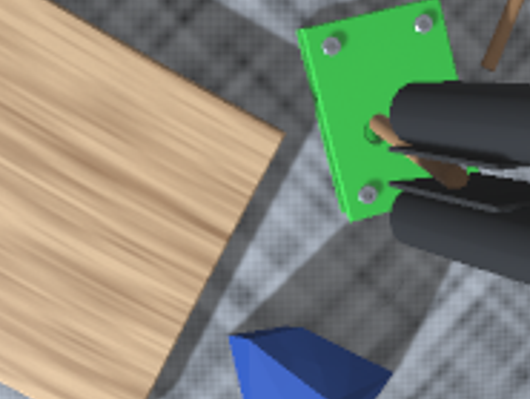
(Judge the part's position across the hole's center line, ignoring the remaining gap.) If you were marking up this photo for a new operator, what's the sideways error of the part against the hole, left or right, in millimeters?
Left, 4 mm

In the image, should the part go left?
No

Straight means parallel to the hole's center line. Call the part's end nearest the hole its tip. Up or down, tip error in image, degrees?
Up 9°

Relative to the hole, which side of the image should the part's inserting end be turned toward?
Right

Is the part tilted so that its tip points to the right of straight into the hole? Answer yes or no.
no

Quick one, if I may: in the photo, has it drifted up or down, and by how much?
Up, 4 mm

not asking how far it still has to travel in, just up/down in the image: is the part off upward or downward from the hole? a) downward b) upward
b
